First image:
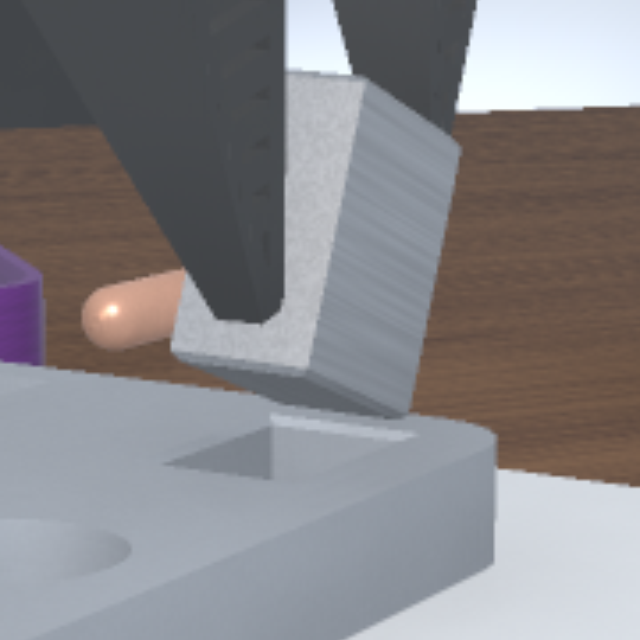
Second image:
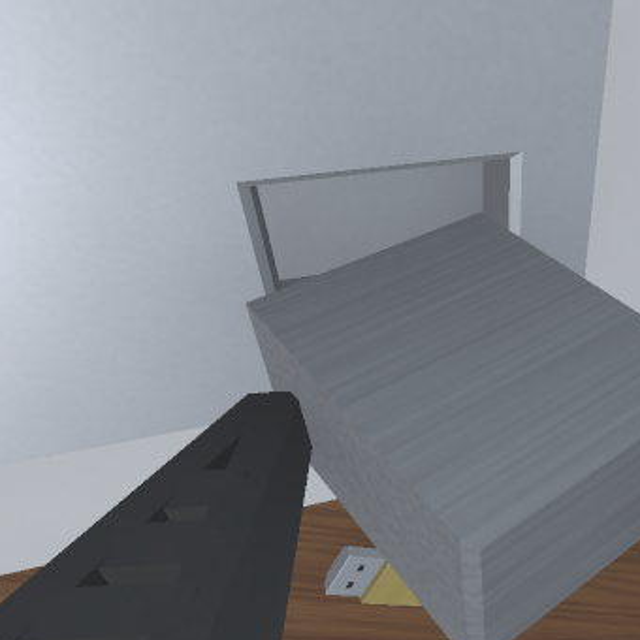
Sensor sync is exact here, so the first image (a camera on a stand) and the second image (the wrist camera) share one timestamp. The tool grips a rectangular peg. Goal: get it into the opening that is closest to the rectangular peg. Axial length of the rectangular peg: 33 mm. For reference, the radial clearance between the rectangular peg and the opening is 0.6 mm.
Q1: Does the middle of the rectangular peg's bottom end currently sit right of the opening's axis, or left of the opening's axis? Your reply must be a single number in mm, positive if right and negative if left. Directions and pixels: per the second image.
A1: -3.8
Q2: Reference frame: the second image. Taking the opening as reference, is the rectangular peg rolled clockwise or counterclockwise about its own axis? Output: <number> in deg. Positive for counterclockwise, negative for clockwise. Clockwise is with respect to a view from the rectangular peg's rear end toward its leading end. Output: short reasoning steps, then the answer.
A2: Across its leading end, its midline runs from (272, 366) to (471, 278)
Matched to the opening, that would run from (272, 364) to (471, 280)
So it's rolled about 1° counterclockwise
So: +1
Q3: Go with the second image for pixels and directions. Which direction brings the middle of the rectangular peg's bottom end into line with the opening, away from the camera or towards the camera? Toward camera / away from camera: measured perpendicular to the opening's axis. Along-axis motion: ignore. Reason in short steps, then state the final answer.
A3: The second image: leading end at (380, 318), opening at (396, 252)
The first image: leading end at (290, 391), opening at (280, 446)
Let g be the gap along the axis, d the offset away from the second image's camera, and s the offset to the right in the second image
s ≈ -3.8 mm
In the second image it looks 5.8 mm out along the axis: 0.52 g + 0.85 d + 0.04 s = 5.8
In the first image it looks 6.1 mm out along the axis: 0.97 g - 0.08 d + 0.21 s = 6.1
Solving: g = 7.3 mm, d = 2.5 mm
So: Towards
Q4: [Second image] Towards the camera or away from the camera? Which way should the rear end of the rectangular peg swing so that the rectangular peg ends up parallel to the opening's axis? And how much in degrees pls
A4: Towards, 4 deg
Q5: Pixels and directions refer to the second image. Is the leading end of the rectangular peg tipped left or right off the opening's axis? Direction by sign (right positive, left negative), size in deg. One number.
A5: -21
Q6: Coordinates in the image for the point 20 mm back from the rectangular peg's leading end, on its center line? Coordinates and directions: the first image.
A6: (326, 214)
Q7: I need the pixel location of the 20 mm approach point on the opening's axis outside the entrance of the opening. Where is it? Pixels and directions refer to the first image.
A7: (280, 269)
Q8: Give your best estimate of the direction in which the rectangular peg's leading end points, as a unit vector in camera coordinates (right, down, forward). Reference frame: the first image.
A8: [-0.18, 0.98, -0.10]
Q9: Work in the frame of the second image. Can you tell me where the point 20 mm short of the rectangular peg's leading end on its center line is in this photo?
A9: (500, 427)
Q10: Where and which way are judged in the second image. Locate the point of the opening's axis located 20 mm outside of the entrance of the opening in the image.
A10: (437, 365)
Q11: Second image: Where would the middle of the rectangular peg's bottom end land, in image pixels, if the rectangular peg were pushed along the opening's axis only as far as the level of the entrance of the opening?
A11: (369, 281)
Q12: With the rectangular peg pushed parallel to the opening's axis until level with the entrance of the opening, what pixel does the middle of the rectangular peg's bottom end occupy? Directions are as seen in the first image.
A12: (290, 455)
